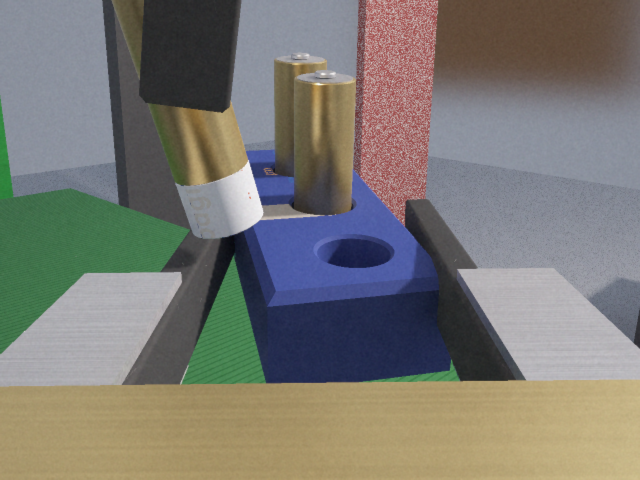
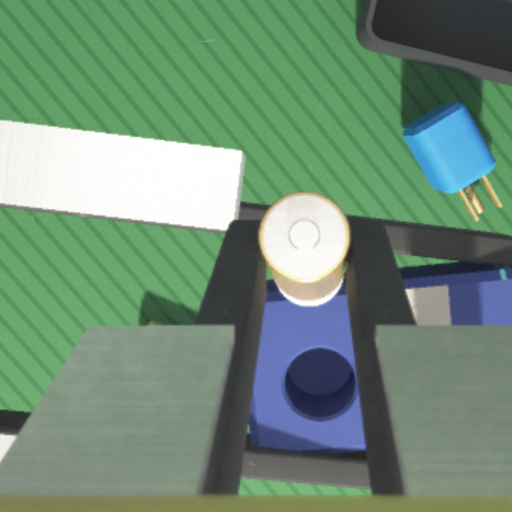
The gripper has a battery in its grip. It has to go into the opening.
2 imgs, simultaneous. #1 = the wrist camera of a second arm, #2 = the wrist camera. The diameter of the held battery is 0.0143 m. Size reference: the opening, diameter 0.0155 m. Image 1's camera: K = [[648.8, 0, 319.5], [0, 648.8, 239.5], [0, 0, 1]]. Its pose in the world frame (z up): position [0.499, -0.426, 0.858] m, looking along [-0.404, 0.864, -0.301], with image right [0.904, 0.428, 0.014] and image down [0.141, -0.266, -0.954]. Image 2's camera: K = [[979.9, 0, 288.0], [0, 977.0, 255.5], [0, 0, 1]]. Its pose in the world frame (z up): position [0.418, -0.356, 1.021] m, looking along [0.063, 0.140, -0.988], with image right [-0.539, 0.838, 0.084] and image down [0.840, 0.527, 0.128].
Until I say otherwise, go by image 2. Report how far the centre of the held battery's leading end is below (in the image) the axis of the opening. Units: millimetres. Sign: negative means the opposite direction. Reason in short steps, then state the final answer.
Tip at [309, 271], opening at [320, 383]
Gap along the axis ≈ 8.0 mm
Pushed straight in, it lands at [309, 266]
Its miss has a component of 116.9 px up in the image
Scale that way ≈ 4.55 px/mm
Offset = 116.9 / 4.55 = 25.7 mm
So: -25.7

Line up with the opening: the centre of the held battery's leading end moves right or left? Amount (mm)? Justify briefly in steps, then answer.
Tip at [309, 271], opening at [320, 383]
Gap along the axis ≈ 8.0 mm
Pushed straight in, it lands at [309, 266]
Its miss has a component of 11.3 px left
Scale that way ≈ 4.64 px/mm
Offset = 11.3 / 4.64 = 2.4 mm
So: Right, 2.4 mm

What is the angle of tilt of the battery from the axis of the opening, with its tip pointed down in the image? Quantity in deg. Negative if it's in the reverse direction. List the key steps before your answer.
Tip at [309, 271]
50 mm back along its center line: [304, 235]
If it were straight, that would be at [307, 314]
The difference has a component of 77.3 px up in the image
At about 6.36 px/mm, that's 77.3 / 6.36 = 12.2 mm
Its back end leans asin(12.2 / 50) = 14° that way, so its tip points down in the image
So: 14
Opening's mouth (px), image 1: [353, 250]
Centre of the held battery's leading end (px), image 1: [228, 222]
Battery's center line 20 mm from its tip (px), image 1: [197, 125]
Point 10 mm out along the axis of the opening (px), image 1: [355, 205]
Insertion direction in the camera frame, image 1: [-0.02, 0.91, 0.40]
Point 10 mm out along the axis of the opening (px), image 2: [320, 395]
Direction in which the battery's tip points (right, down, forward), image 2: [0.04, 0.13, 0.99]
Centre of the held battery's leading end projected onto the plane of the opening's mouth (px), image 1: [229, 259]
